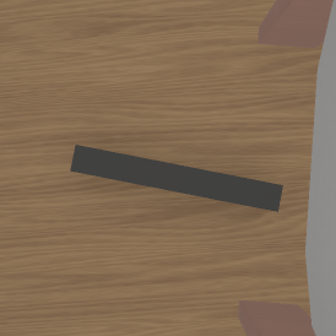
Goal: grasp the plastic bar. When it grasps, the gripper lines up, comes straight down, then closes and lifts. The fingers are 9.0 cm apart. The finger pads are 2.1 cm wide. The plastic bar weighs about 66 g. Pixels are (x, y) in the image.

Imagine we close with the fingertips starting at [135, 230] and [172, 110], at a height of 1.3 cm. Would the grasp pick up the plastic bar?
Yes
